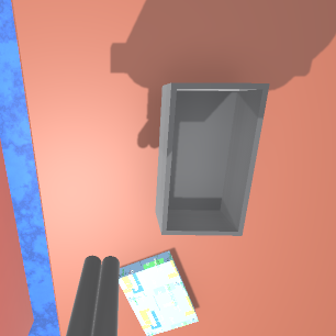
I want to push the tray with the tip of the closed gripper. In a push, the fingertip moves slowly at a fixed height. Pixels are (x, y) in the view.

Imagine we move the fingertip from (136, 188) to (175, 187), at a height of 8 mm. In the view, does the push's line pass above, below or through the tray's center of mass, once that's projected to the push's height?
Below it

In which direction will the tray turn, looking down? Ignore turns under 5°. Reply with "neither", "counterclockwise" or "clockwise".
counterclockwise
